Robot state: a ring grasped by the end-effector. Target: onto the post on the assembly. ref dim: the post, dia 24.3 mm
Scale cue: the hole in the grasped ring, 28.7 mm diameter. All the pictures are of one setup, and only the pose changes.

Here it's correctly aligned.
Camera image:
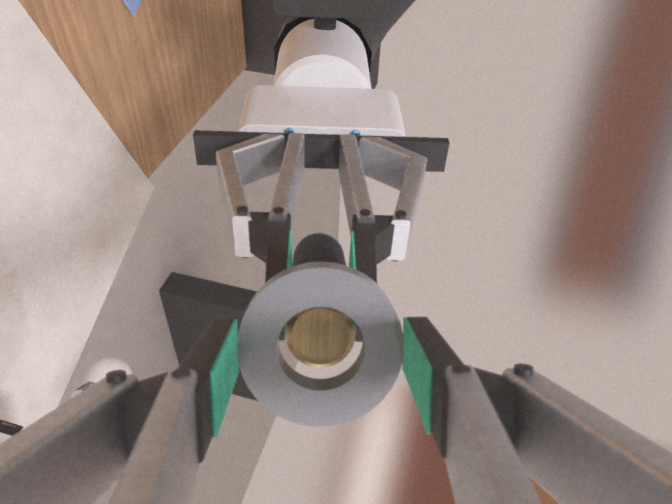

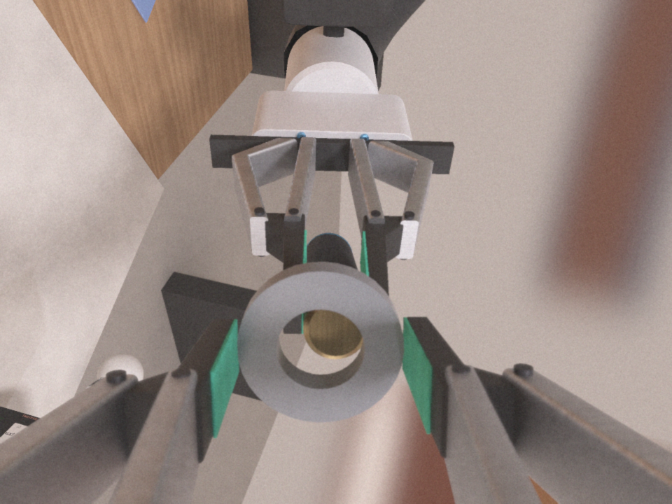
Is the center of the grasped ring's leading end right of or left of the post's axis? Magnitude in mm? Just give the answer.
5.4 mm left
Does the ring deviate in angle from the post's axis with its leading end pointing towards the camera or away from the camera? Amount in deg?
7° towards
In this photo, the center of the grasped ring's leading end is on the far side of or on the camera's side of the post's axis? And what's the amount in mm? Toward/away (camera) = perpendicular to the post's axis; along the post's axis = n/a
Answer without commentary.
3.1 mm to the camera's side
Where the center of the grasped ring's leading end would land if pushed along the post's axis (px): (320, 322)
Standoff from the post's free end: 15.5 mm

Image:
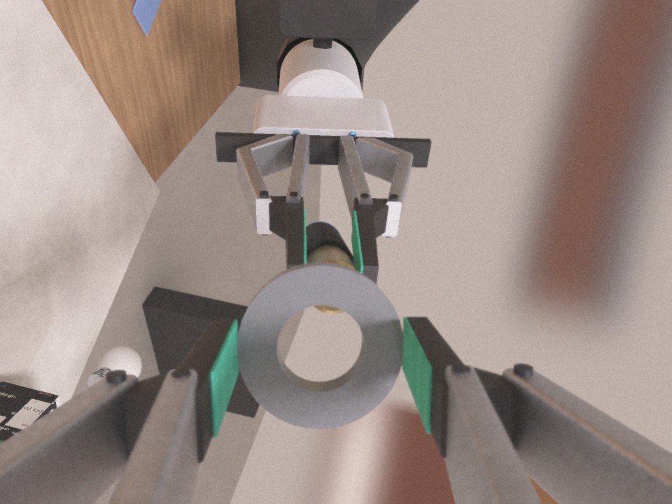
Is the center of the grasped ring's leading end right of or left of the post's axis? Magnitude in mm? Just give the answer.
8.6 mm left
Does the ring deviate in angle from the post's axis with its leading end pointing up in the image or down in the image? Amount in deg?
3° down
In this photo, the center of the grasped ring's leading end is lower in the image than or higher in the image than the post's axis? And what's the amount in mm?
5.8 mm lower
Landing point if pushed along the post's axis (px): (314, 301)
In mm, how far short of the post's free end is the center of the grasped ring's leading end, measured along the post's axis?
Unclear when looking along the axis: roughly 33 to 59 mm. A look from the side would settle it.

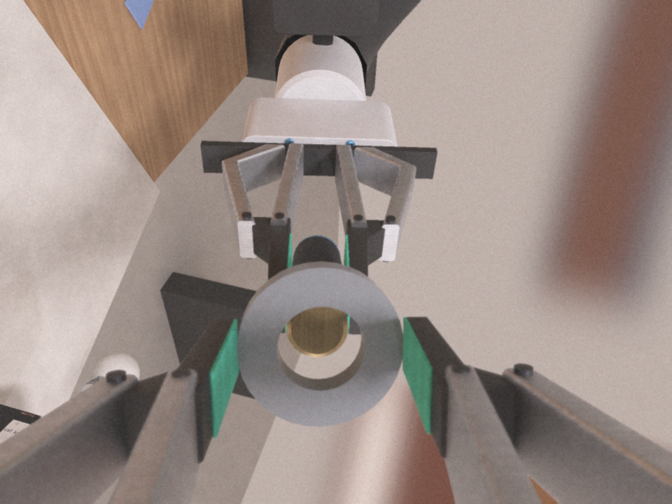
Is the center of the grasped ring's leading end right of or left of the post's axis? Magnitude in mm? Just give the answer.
0.7 mm right
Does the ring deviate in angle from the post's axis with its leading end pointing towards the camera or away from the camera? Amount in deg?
0°
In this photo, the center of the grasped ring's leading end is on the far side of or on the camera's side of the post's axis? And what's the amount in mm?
5.2 mm to the camera's side
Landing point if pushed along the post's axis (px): (319, 316)
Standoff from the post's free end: 26.2 mm

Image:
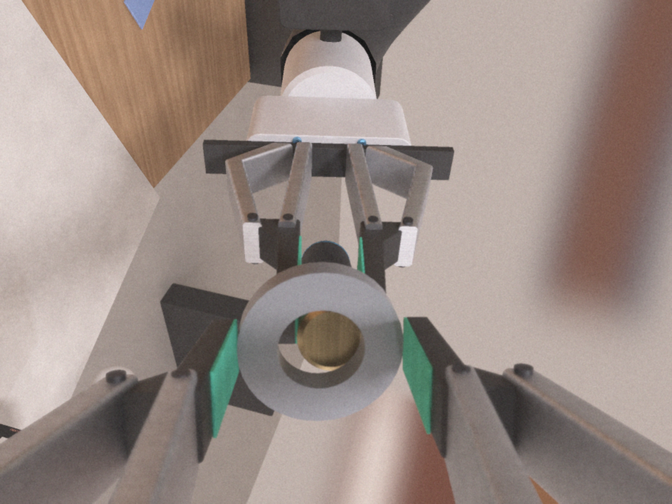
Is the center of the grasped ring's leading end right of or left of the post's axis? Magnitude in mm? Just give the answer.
4.0 mm left
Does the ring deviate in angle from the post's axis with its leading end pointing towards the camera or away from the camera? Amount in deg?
10° towards
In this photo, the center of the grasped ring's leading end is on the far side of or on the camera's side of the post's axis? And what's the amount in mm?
3.4 mm to the camera's side
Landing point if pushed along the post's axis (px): (319, 331)
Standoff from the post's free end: 5.9 mm

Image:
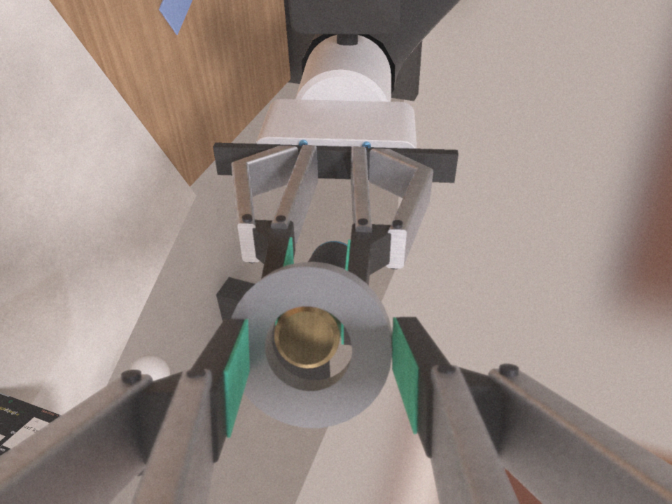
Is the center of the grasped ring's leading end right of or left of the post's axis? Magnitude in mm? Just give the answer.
2.4 mm right
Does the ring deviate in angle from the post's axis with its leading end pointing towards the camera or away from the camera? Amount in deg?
0°
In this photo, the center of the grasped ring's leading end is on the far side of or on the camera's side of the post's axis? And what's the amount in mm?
5.1 mm to the camera's side
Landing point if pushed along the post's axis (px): (317, 328)
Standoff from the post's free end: 13.4 mm

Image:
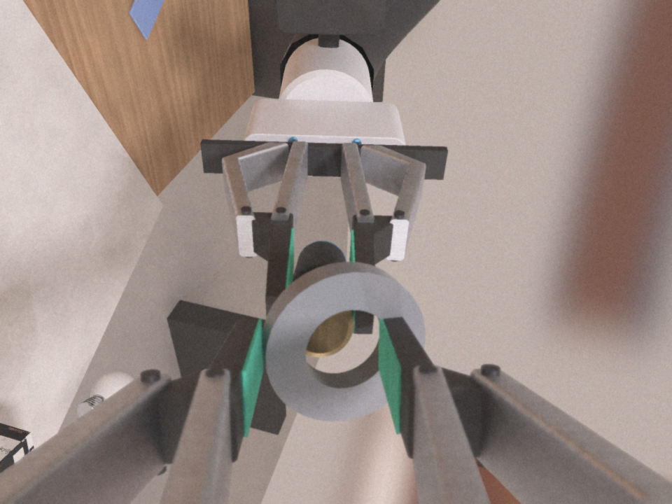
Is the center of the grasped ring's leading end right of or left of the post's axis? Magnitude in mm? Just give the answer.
6.9 mm right
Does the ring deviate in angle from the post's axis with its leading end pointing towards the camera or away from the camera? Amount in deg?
13° towards
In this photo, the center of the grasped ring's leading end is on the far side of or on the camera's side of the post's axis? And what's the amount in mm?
1.4 mm to the far side
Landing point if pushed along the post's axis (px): (339, 329)
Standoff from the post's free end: 9.0 mm

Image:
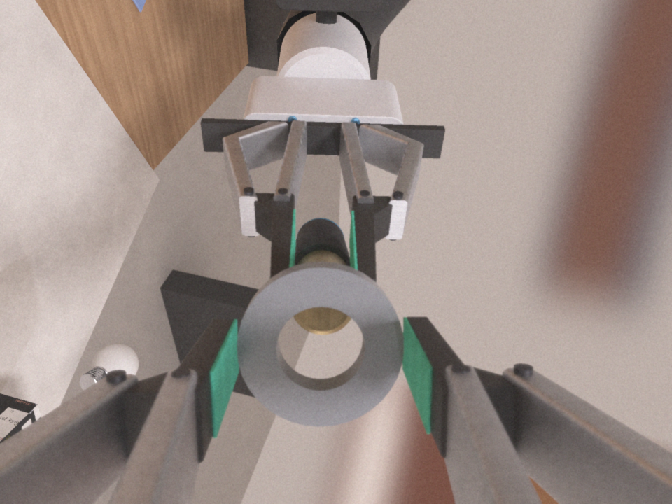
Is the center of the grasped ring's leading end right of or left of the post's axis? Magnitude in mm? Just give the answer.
1.2 mm left
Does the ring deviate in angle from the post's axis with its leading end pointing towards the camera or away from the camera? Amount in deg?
0°
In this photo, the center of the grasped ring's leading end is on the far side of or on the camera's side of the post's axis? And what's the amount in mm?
6.6 mm to the far side
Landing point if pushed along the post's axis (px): (320, 322)
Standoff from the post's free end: 18.3 mm
